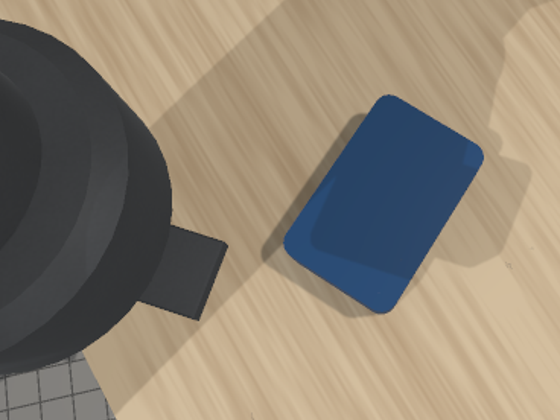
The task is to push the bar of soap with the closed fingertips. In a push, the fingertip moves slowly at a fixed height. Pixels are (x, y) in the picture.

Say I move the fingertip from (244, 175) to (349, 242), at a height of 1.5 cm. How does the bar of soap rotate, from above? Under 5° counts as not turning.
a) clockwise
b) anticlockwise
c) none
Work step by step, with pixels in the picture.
In the picture, it goes mostly right.
The center of mass is at (385, 204).
The push's line passes below the center of mass.
Pushing right, below the center of mass, turns it counterclockwise.
Answer: b
